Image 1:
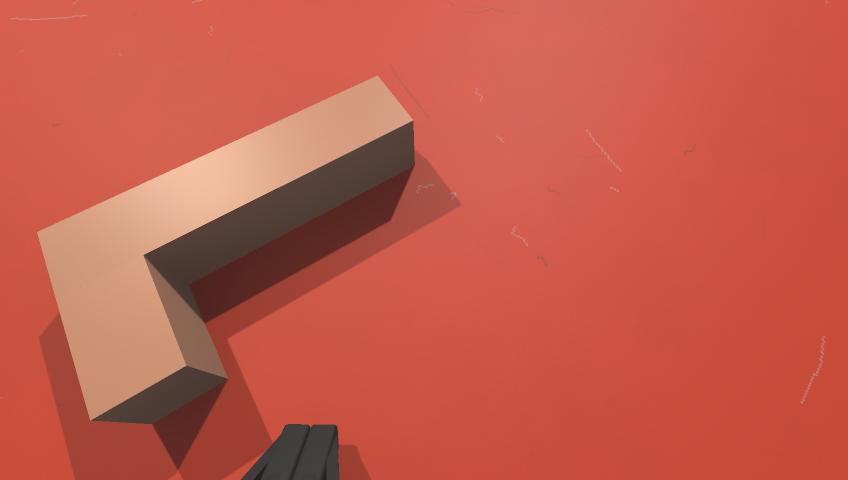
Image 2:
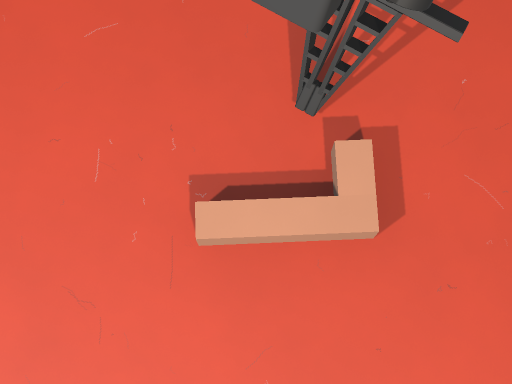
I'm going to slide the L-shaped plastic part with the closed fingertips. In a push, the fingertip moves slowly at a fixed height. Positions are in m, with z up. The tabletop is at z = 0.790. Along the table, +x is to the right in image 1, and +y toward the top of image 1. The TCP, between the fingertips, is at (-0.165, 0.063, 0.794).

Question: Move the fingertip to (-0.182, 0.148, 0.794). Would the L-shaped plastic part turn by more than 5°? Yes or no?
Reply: Yes

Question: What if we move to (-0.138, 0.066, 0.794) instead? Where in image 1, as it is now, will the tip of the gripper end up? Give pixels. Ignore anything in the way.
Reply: (418, 421)
